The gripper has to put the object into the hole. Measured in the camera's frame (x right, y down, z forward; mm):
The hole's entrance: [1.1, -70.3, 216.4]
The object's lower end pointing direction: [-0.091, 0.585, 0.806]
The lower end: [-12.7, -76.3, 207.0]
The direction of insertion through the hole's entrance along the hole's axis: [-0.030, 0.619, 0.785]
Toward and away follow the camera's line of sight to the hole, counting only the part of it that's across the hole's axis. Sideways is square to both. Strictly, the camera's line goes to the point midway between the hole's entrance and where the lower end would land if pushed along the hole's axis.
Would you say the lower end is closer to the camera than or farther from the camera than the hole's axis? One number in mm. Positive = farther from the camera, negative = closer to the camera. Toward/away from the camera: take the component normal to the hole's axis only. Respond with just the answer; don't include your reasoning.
-1.0

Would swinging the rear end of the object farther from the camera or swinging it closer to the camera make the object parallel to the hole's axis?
farther

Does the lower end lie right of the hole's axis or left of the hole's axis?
left

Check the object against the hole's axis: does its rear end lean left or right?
right
